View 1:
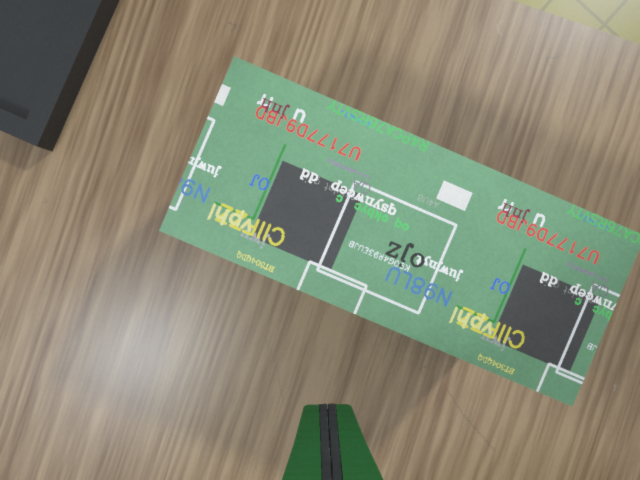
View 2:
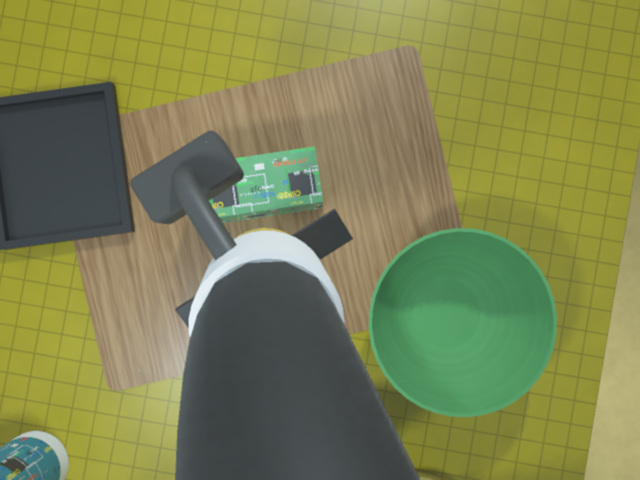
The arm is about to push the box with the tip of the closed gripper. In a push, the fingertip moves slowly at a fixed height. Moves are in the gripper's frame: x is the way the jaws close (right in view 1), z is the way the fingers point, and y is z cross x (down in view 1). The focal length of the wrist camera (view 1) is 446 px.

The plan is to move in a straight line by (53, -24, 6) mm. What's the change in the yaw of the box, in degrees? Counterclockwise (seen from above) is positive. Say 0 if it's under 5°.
16

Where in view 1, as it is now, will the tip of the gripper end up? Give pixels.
(516, 319)

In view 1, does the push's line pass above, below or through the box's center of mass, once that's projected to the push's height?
Below it

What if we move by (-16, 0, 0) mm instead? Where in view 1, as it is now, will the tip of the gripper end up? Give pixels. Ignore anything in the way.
(269, 411)

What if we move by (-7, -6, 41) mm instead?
(303, 326)

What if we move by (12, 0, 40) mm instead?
(356, 342)

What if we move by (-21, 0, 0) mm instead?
(250, 411)

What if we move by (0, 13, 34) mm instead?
(323, 385)

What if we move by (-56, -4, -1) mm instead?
(120, 401)

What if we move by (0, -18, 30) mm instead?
(323, 308)
